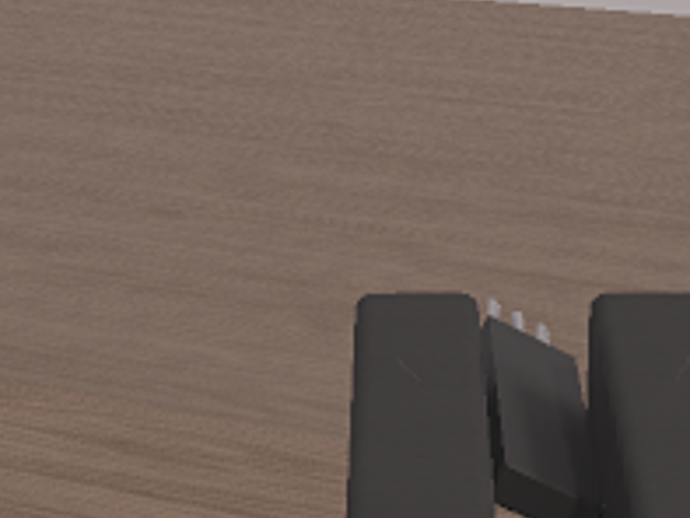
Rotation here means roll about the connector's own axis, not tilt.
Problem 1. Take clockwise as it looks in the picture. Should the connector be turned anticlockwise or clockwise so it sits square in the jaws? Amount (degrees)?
anticlockwise, 28°

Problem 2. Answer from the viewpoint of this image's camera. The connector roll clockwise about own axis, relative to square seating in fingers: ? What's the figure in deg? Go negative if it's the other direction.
28

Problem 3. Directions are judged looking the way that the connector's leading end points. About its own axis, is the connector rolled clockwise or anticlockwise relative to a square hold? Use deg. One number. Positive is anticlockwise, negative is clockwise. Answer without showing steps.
-28
